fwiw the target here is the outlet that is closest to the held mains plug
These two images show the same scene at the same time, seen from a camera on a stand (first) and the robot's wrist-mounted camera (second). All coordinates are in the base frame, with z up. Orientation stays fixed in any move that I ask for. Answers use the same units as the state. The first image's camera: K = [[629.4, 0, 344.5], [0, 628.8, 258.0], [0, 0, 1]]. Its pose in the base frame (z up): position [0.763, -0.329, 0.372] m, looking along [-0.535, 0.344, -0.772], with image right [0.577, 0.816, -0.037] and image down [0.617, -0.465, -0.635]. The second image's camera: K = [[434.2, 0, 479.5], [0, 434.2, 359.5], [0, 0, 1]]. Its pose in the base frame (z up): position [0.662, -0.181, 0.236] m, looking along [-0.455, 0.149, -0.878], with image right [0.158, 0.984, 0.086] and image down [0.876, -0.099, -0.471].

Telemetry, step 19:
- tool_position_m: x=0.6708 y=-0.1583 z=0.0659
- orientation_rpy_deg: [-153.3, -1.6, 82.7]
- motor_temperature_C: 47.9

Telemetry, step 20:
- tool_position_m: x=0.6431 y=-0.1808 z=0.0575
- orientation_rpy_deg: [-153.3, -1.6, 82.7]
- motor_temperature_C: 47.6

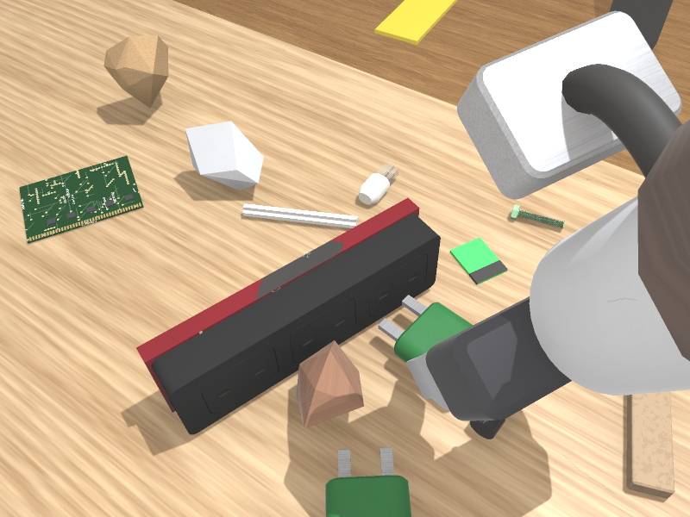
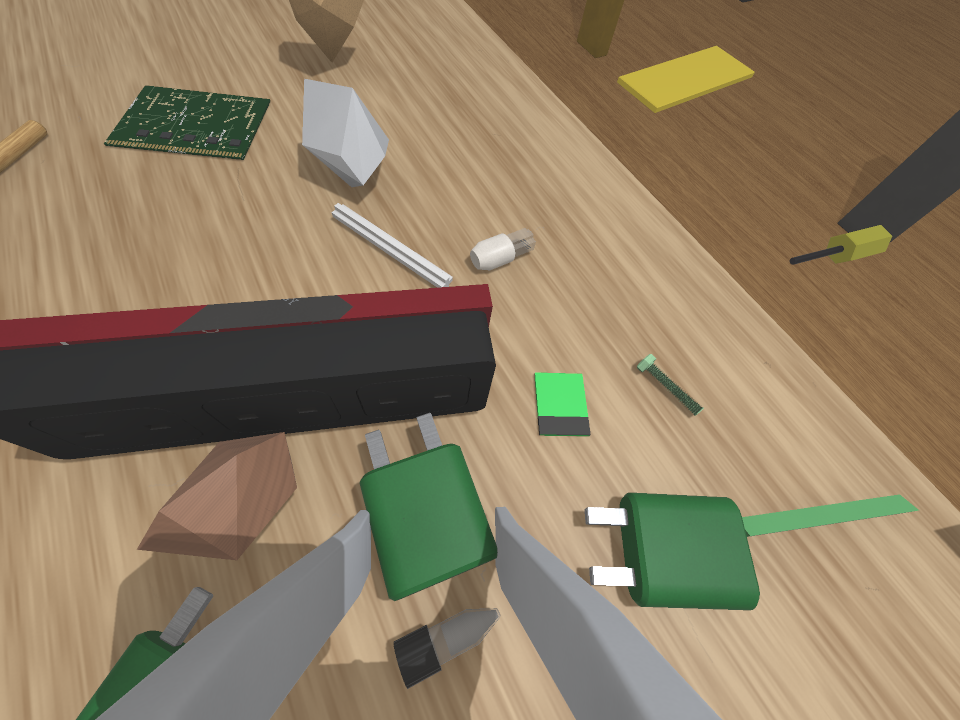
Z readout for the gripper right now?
0.0575 m
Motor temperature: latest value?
47.6 C
